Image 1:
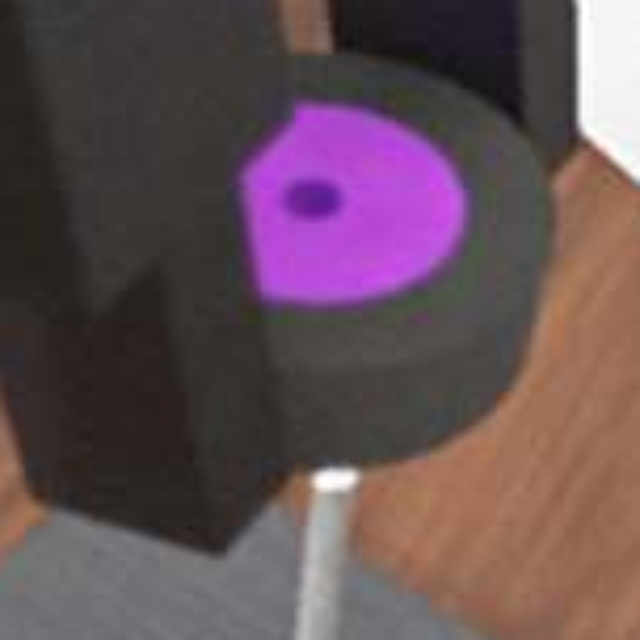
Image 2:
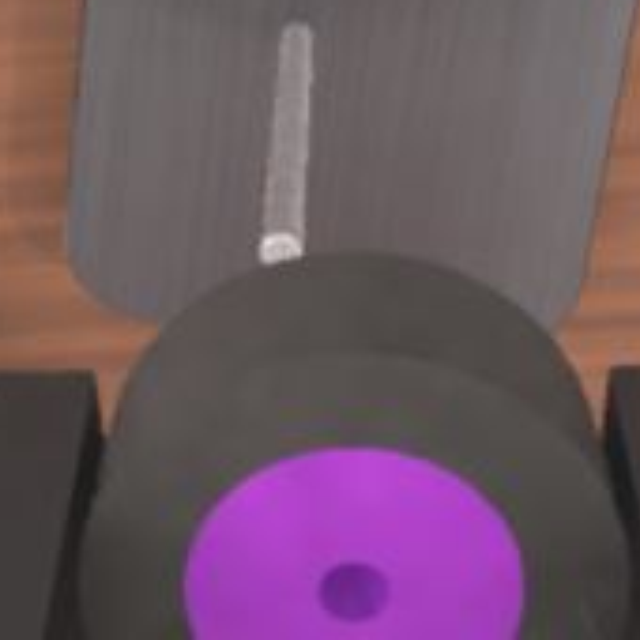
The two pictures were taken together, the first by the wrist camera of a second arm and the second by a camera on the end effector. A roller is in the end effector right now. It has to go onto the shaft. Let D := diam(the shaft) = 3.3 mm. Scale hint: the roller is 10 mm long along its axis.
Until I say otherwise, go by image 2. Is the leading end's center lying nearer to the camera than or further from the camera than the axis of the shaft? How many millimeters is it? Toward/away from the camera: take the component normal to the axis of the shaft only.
Further, 1 mm
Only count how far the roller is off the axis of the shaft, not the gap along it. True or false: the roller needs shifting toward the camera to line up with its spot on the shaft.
True
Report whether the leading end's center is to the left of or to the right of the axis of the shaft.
Right
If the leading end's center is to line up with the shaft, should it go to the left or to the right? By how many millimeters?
Left, 6 mm
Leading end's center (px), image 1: (300, 316)
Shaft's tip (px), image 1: (335, 470)
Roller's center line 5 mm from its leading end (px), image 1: (306, 258)
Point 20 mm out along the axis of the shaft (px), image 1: (360, 268)
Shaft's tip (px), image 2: (281, 254)
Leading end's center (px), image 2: (352, 457)
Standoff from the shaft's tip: 19 mm
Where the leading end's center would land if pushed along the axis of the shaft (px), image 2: (350, 269)
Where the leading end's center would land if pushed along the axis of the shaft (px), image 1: (283, 506)
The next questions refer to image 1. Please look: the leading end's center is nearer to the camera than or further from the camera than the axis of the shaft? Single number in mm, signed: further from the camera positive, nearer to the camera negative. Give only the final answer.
-4
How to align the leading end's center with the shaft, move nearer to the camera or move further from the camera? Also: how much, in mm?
Further, 4 mm
